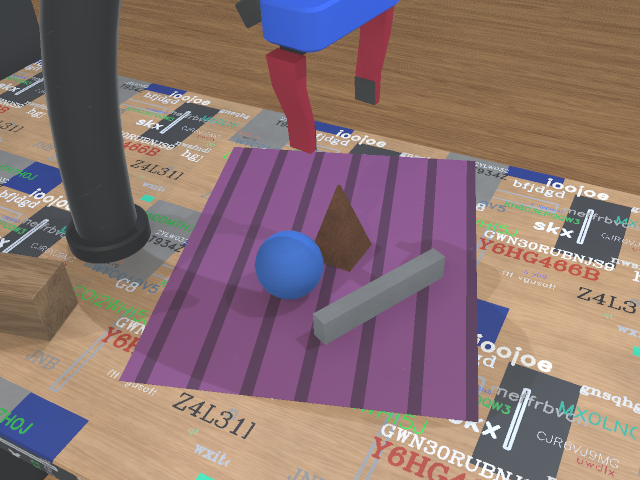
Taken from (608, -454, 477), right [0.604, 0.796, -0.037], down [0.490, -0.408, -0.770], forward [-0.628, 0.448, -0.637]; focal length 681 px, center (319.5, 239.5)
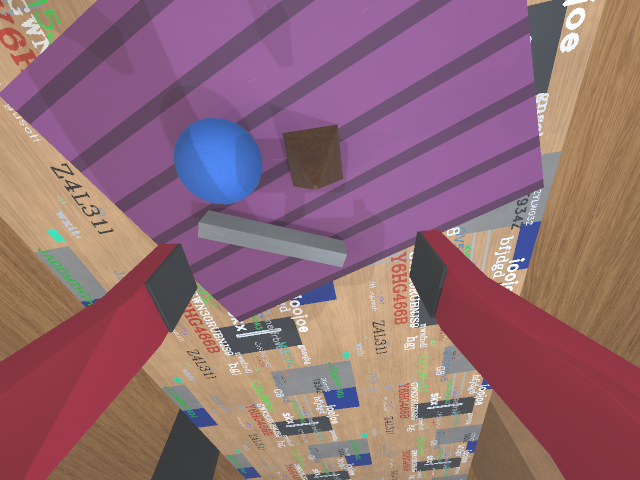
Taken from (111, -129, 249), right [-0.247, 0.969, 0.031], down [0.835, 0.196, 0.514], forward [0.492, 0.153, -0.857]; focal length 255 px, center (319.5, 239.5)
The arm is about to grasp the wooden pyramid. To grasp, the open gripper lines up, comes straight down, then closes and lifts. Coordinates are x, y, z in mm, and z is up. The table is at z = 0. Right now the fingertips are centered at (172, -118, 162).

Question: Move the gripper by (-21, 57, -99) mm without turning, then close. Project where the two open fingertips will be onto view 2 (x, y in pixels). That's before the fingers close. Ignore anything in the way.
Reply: (323, 177) and (448, 171)

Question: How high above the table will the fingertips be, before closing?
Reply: 63 mm

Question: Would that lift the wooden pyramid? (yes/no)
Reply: no
